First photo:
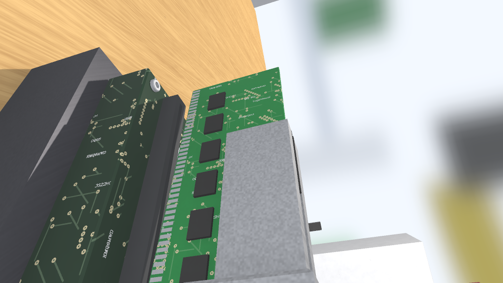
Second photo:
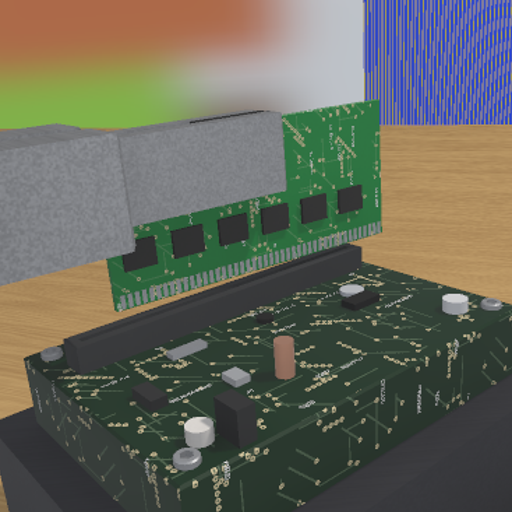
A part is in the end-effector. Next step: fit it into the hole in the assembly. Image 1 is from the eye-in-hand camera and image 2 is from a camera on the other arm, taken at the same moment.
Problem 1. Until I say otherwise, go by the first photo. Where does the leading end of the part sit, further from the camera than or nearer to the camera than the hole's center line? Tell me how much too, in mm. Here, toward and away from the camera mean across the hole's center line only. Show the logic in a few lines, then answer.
The first photo: leading end at (175, 170), hole at (163, 200)
The second photo: leading end at (263, 267), hole at (231, 287)
Let g be the gap along the axis, d the offset away from the first photo's camera, and s the offset downward in the first photo
s ≈ -9.5 mm
In the first photo it looks 5.4 mm out along the axis: 0.86 g + 0.51 d + 0.03 s = 5.4
In the second photo it looks 9.6 mm across the axis (right is positive): 0.94 d - 0.35 s = 9.6
Solving: g = 2.7 mm, d = 6.7 mm
So: further, 6.7 mm
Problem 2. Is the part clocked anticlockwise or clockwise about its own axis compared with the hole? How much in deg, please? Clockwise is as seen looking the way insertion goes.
clockwise, 5 degrees
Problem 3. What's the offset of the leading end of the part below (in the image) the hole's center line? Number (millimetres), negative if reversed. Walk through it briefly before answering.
Leading end at (175, 170), hole at (163, 200)
Gap along the axis ≈ 2.6 mm
Pushed straight in, it lands at (169, 171)
Its miss has a component of 27.4 px toward the top of the picture
Scale that way ≈ 2.88 px/mm
Offset = 27.4 / 2.88 = 9.5 mm
So: -9.5
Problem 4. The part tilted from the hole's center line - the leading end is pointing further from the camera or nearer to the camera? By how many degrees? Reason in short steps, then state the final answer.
Leading end at (175, 170)
10 mm back along its center line: (201, 164)
If it were straight, that would be at (201, 164)
The difference has a component of 0.2 px nearer to the camera
At about 1.13 px/mm, that's 0.2 / 1.13 = 0.2 mm
Its back end leans asin(0.2 / 10) = 1° that way, so its leading end points further from the camera
So: further, 1 degree
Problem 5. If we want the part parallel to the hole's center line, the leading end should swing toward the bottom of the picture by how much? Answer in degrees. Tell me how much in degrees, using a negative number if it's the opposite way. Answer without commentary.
-1
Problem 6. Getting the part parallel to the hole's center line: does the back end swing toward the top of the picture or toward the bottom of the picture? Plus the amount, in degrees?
down, 1 degree
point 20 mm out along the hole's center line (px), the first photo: (219, 190)
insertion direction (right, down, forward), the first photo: [-0.96, 0.20, 0.21]
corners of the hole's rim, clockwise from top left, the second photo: (85, 336), (340, 247), (345, 248), (89, 339)
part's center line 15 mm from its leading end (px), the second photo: (259, 216)
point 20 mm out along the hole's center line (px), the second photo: (225, 217)
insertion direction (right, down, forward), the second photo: [0.07, 0.93, 0.36]
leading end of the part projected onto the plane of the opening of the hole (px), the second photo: (264, 275)
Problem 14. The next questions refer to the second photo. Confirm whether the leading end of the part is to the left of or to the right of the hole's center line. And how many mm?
right, 9.4 mm
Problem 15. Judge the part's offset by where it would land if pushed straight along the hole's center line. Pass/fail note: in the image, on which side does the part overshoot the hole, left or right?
Right
